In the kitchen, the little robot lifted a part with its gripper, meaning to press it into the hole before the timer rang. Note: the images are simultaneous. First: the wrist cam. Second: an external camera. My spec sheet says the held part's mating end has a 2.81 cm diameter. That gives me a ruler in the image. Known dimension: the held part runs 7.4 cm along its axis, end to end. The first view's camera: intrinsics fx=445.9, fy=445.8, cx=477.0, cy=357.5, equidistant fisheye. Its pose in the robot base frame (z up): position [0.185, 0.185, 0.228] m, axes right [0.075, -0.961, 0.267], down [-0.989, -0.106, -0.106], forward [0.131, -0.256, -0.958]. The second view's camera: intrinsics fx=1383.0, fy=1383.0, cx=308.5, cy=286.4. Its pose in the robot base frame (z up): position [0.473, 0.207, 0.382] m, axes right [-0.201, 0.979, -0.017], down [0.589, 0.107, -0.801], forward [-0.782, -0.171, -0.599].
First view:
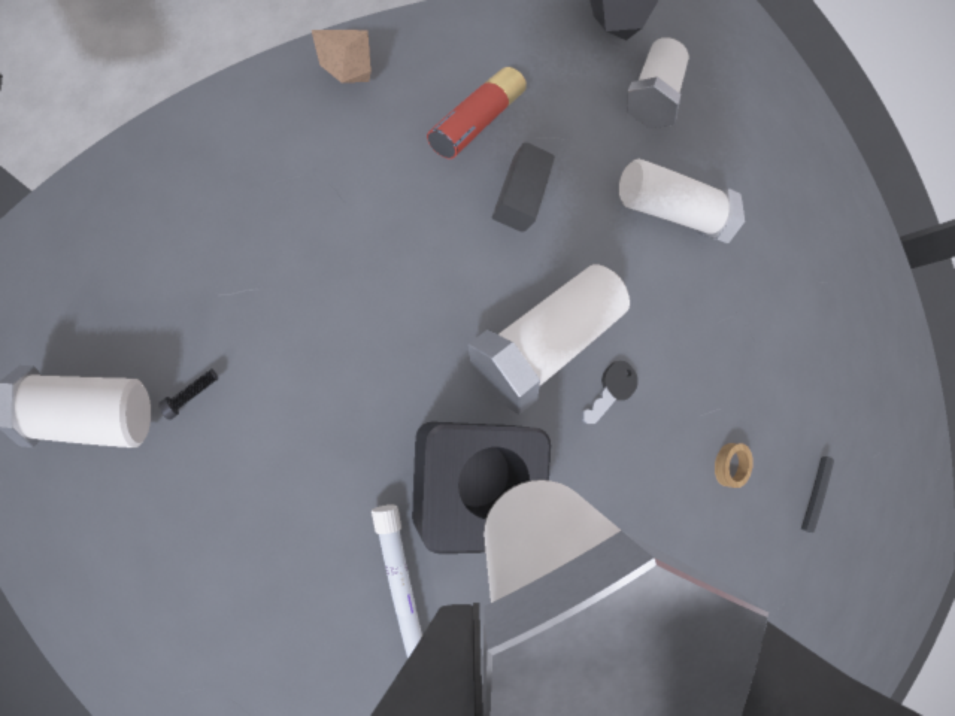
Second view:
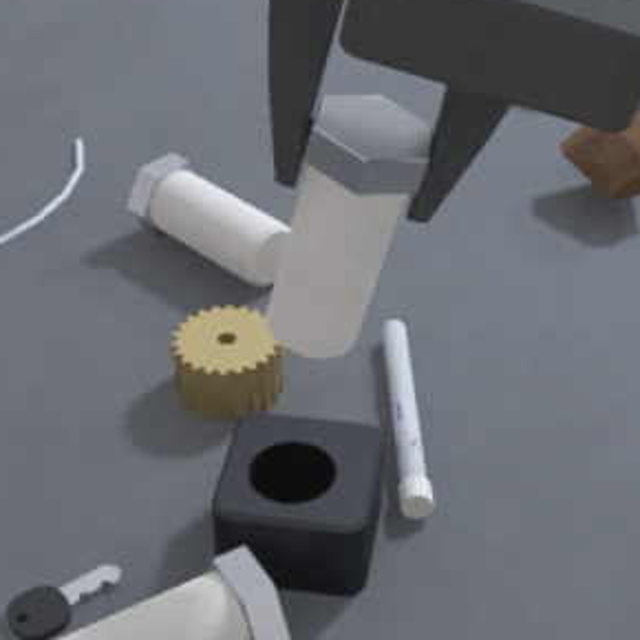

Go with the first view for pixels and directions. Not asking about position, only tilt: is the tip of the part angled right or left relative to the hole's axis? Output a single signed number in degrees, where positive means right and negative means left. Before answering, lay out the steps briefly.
Tip at (538, 531)
50 mm back along its center line: (584, 618)
If it were straight, that would be at (656, 601)
The difference has a component of 68.5 px left
At about 5.4 px/mm, that's 68.5 / 5.4 = 12.7 mm
Its back end leans asin(12.7 / 50) = 15° that way, so its tip points right
=> 15

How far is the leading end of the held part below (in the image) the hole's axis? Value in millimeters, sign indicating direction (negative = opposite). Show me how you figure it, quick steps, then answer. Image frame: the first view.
Tip at (538, 531), hole at (495, 483)
Gap along the axis ≈ 56.3 mm
Pushed straight in, it lands at (479, 493)
Its miss has a component of 8.2 px down in the image
Scale that way ≈ 2.56 px/mm
Offset = 8.2 / 2.56 = 3.2 mm
=> 3.2

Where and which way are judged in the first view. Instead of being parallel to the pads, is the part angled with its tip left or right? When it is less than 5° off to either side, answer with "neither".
neither

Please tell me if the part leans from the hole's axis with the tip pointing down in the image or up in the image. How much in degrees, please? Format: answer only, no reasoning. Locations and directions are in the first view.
up, 1°
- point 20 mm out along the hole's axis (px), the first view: (513, 493)
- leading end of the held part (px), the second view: (309, 331)
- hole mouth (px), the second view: (292, 472)
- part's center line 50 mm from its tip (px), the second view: (351, 197)
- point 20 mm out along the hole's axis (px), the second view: (290, 426)
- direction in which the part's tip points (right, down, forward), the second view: [-0.24, 0.77, 0.60]
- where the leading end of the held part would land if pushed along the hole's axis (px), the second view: (312, 466)

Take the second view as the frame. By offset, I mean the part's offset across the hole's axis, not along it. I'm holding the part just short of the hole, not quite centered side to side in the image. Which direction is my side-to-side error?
Rightward.

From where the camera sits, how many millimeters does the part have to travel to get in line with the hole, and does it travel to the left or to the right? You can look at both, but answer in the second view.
6.6 mm, to the left
